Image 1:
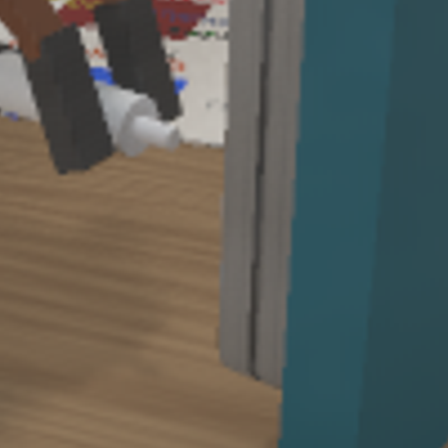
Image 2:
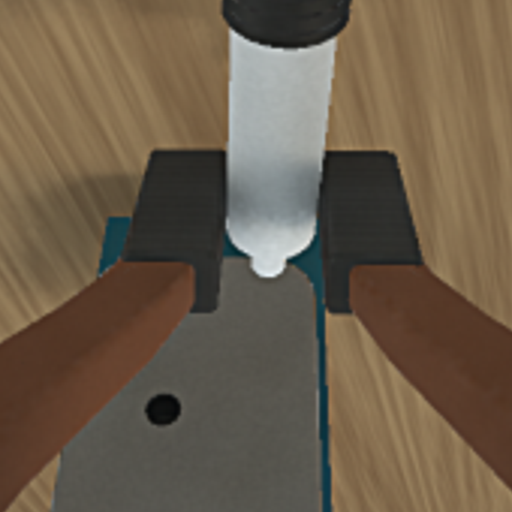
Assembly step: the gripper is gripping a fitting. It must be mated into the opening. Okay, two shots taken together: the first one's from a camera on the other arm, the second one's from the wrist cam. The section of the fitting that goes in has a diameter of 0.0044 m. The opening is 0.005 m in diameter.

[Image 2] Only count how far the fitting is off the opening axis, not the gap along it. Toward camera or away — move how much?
1.9 mm toward the camera.
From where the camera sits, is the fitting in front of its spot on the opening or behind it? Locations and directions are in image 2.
behind
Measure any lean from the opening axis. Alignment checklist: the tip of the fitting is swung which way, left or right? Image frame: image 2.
left
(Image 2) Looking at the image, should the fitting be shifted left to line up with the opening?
Yes
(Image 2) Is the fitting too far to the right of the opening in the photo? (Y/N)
Y
